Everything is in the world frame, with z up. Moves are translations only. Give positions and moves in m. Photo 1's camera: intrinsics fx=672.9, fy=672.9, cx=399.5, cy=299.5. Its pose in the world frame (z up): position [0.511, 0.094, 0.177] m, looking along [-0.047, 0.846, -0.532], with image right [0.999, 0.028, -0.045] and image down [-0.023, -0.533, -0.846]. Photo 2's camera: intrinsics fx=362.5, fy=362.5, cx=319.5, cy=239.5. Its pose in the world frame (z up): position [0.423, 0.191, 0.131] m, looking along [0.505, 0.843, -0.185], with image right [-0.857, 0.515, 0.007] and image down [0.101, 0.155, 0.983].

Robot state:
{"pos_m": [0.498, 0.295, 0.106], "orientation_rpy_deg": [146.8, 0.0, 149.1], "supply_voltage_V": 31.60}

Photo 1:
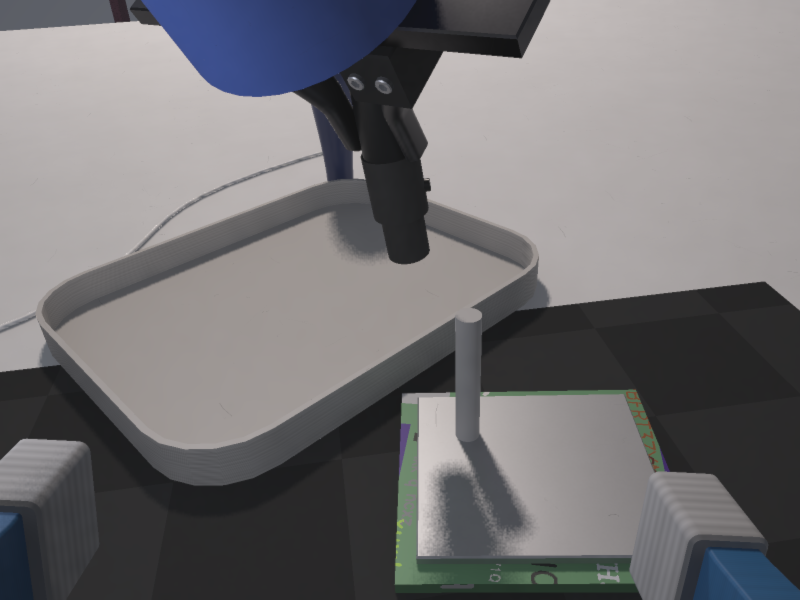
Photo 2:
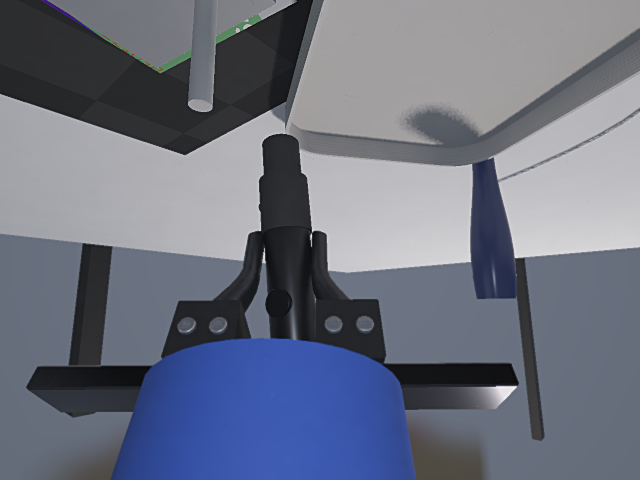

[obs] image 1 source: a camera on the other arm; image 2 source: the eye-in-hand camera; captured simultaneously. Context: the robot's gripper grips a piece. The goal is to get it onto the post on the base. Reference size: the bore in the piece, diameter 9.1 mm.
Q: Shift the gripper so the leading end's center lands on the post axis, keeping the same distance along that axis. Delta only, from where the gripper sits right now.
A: [0.019, -0.024, 0.000]
